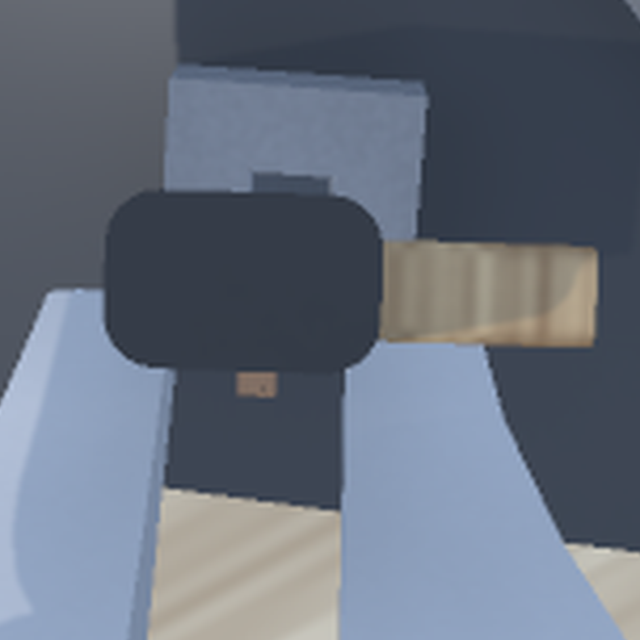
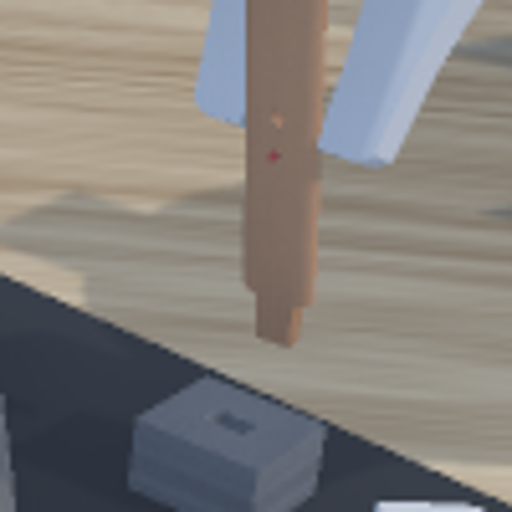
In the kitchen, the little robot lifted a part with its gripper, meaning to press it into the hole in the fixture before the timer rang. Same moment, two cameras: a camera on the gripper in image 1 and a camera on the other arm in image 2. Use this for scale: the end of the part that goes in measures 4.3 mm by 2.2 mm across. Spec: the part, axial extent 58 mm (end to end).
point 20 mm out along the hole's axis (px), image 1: [284, 252]
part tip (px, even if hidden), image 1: [269, 320]
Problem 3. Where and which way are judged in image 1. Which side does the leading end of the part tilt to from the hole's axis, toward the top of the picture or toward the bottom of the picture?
down
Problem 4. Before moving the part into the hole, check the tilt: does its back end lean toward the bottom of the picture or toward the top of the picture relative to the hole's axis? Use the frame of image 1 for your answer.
up
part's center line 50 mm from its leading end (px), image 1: [248, 289]
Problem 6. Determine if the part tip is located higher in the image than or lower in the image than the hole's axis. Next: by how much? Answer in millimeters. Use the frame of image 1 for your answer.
lower, 6 mm
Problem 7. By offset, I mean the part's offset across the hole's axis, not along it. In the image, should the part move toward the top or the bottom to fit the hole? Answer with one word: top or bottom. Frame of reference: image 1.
top
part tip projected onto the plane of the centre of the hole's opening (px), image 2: [267, 404]
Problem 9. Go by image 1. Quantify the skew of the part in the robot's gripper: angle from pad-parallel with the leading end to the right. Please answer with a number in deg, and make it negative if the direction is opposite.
0
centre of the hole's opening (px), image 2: [231, 421]
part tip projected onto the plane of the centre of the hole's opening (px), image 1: [272, 294]
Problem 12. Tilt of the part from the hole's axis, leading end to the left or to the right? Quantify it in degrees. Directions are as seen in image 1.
left, 1°
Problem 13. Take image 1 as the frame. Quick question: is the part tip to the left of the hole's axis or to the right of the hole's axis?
left
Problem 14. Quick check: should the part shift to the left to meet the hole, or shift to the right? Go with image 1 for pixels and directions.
It should shift to the right.
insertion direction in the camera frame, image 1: [0.01, -0.25, 0.97]
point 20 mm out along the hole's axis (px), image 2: [255, 253]
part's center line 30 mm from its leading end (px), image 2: [284, 94]
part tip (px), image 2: [277, 337]
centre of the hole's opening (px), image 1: [290, 197]
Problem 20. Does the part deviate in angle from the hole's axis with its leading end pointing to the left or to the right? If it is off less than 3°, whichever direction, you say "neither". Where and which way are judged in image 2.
right
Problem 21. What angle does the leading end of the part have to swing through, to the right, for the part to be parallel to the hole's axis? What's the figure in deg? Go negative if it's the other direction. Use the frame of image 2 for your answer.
-6
